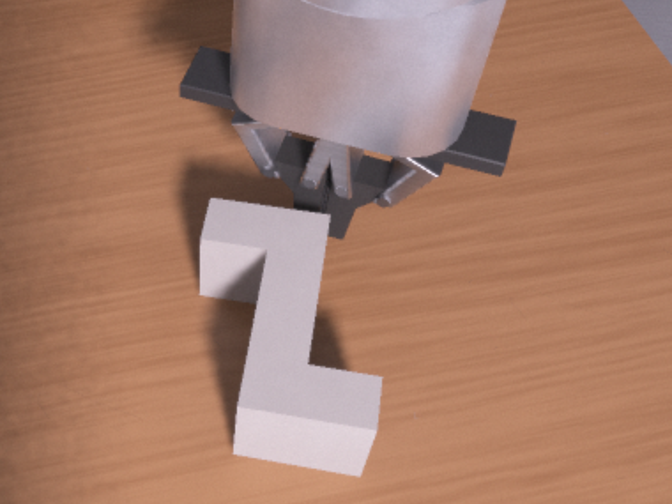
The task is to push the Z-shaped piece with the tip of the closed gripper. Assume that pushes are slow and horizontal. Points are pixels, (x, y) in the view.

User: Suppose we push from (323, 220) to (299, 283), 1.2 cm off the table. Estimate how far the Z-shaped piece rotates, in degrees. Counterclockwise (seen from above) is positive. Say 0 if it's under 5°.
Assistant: 0
